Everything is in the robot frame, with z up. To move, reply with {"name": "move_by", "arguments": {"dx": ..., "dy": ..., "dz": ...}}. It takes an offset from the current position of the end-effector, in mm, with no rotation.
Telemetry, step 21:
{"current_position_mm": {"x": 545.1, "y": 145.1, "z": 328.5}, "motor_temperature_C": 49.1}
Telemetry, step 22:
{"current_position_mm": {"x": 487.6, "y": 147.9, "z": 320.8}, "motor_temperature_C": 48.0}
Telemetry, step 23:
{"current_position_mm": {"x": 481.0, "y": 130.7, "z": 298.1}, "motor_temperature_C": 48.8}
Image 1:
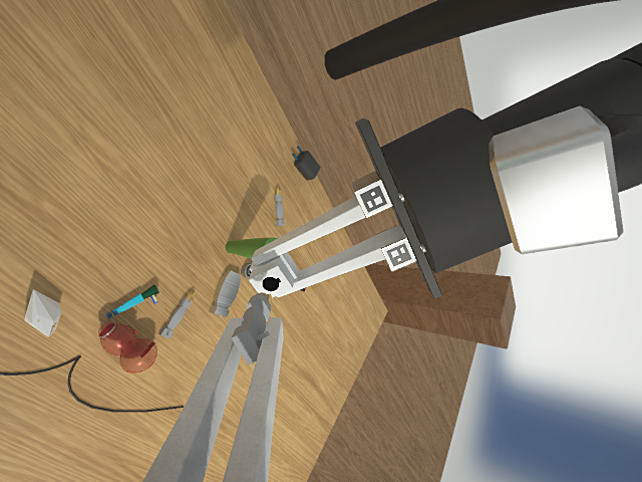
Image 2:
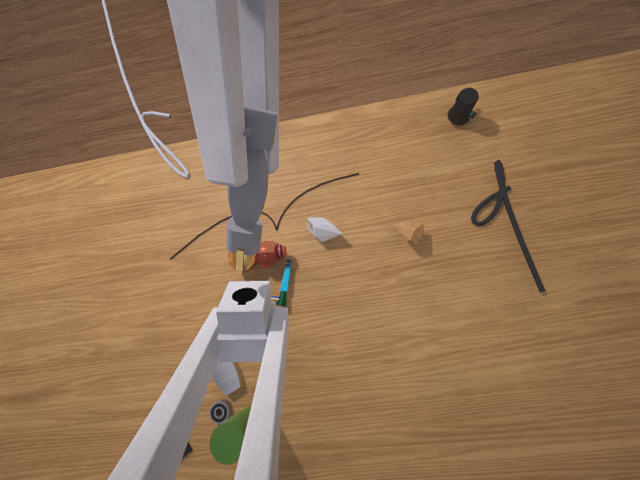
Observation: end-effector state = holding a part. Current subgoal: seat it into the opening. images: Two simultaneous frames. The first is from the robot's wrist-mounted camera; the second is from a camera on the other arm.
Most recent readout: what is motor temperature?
48.8 C

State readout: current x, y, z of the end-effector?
{"x": 481.0, "y": 130.7, "z": 298.1}
